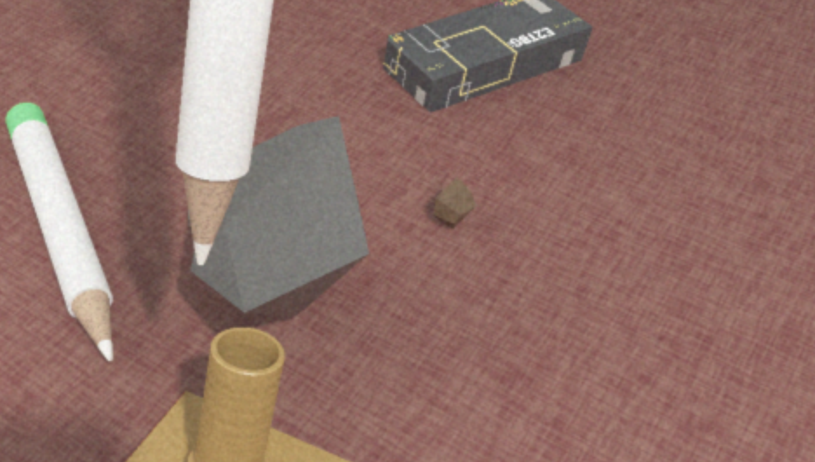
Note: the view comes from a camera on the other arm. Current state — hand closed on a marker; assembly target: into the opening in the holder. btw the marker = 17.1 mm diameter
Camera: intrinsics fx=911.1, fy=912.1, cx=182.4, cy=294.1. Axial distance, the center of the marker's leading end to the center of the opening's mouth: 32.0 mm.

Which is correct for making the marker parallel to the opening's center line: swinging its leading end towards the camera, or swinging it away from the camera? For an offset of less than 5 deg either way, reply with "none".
none
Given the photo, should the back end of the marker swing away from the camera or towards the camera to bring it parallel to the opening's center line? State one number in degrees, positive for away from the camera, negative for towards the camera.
0
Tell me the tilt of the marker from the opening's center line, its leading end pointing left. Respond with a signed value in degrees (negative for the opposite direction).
0
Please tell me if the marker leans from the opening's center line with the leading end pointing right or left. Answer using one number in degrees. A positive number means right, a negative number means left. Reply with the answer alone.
0
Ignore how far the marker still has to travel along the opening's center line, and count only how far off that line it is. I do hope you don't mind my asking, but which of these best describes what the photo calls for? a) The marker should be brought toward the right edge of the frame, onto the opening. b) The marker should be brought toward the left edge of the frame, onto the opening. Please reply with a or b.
a
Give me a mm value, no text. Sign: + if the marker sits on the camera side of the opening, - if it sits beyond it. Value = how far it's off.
9.2
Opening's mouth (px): [248, 349]
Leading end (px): [200, 263]
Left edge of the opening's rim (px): [216, 344]
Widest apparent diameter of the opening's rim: 64 px
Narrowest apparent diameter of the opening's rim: 39 px
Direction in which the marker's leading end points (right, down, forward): [-0.09, 0.82, 0.57]
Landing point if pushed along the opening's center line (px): [188, 362]
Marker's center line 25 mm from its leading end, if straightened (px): [211, 173]
